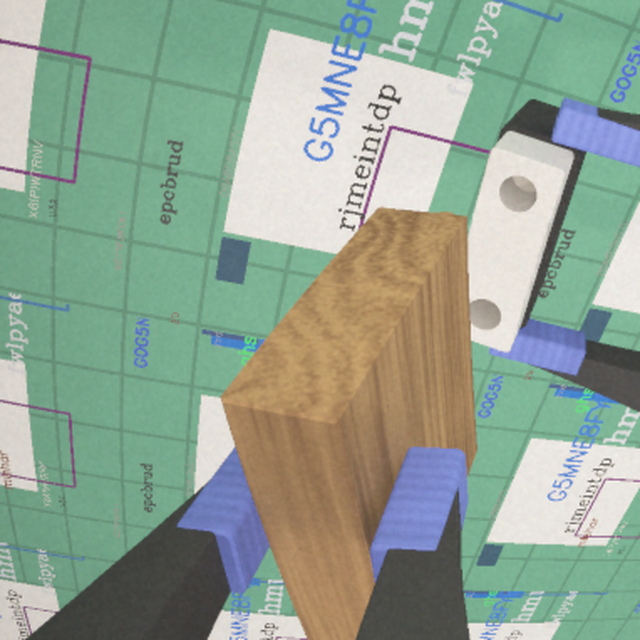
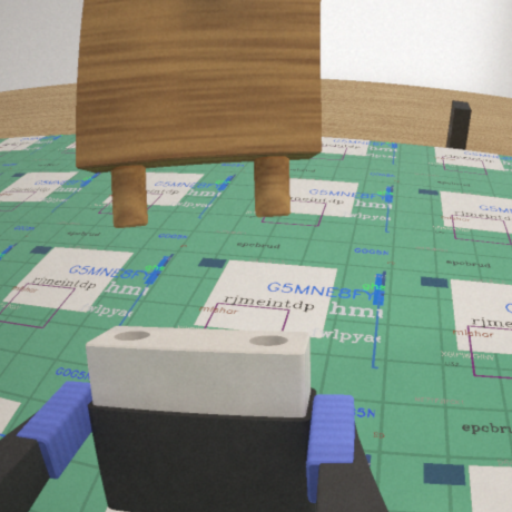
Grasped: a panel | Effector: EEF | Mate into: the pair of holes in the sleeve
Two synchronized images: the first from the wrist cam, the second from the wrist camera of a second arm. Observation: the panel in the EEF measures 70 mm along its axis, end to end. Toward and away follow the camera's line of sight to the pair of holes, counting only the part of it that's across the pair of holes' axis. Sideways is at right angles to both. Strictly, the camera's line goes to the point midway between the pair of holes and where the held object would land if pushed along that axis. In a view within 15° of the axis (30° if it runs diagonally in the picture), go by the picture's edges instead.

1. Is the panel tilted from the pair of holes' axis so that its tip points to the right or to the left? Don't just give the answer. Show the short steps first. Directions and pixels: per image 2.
Tip at (201, 221)
50 mm back along its center line: (201, 15)
If it were straight, that would be at (214, 14)
The difference has a component of 12.2 px to the left
At about 4.11 px/mm, that's 12.2 / 4.11 = 3.0 mm
Its rear end leans asin(3.0 / 50) = 3° that way, so its tip points to the right
Final answer: Right
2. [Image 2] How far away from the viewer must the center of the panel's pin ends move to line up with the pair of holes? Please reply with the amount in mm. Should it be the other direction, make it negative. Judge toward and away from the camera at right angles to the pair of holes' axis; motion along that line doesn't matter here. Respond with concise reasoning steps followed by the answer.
Image 2: tip at (201, 221), pair of holes at (197, 338)
Image 1: tip at (451, 301), pair of holes at (499, 256)
Let g be the gap along the axis, d the offset away from image 2's camera, and s the offset to the right in image 2
s ≈ 1.6 mm
In image 2 it looks 26.9 mm out along the axis: 0.97 g + 0.26 d = 26.9
In image 1 it looks -4.5 mm across the axis (right is positive): -0.87 d - 0.48 s = -4.5
Solving: g = 26.6 mm, d = 4.3 mm
Final answer: -4.3
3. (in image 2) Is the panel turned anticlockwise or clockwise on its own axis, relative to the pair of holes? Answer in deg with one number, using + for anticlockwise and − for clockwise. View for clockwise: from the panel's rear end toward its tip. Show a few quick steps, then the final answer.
Across its tip, its midline runs from (114, 228) to (290, 215)
Matched to the pair of holes, that would run from (121, 227) to (290, 215)
So it's rolled about 14° anticlockwise
Final answer: 14
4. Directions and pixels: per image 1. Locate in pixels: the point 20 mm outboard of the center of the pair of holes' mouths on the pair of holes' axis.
(478, 295)
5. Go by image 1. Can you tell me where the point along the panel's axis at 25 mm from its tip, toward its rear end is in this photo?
(412, 372)
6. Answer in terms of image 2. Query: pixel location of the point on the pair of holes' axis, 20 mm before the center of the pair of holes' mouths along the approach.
(194, 251)
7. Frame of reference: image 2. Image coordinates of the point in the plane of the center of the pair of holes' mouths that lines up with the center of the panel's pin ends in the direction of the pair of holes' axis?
(203, 333)
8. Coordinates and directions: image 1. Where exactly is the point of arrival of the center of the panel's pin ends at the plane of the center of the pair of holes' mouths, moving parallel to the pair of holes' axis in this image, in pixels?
(482, 249)
